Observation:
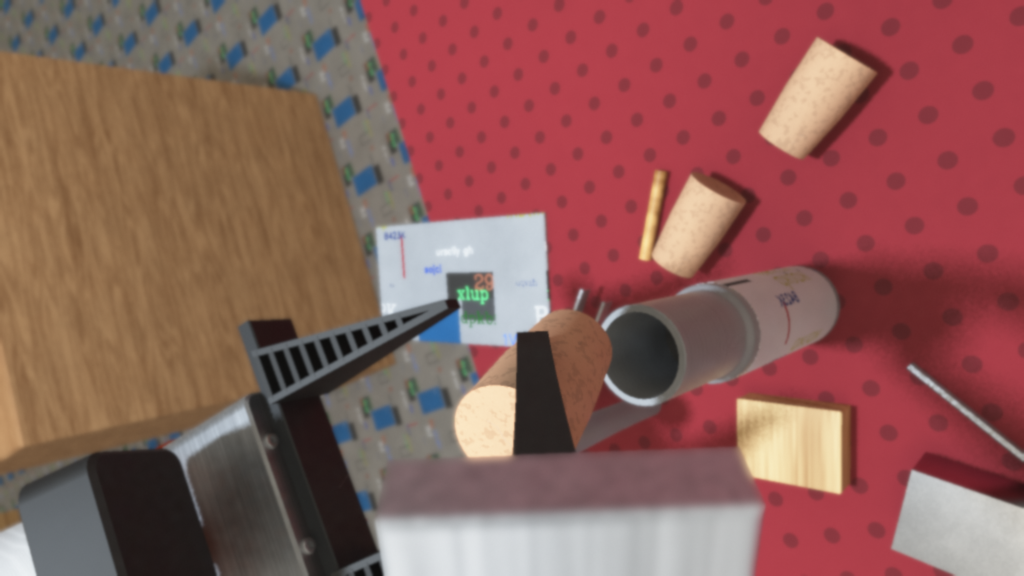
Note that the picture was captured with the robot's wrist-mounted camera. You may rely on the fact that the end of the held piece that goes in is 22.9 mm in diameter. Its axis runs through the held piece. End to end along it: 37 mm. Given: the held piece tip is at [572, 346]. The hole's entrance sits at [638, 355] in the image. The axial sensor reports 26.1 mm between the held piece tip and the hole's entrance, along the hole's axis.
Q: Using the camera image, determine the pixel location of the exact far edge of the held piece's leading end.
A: [539, 357]
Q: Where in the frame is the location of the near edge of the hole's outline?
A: [676, 345]
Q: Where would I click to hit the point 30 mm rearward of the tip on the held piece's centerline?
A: [524, 418]
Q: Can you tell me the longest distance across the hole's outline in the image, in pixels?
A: 89 px
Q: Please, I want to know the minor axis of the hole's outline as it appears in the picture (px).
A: 76 px
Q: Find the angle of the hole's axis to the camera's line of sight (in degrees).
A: 31 deg
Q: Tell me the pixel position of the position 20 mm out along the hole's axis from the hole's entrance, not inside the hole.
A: [596, 368]
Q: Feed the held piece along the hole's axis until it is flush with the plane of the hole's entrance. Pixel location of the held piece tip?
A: [628, 331]
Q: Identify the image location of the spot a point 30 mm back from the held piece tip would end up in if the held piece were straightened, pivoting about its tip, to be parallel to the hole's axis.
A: [488, 368]
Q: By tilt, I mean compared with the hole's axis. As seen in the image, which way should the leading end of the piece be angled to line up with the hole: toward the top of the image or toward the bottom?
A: bottom
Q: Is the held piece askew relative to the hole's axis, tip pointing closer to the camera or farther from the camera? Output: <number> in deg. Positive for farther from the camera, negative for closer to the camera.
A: +7
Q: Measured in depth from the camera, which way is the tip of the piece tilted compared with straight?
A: Away from the camera
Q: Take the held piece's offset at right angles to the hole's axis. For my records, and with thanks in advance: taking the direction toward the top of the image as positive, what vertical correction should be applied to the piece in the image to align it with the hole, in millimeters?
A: -6.8 mm
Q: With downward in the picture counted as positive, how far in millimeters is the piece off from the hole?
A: -6.8 mm
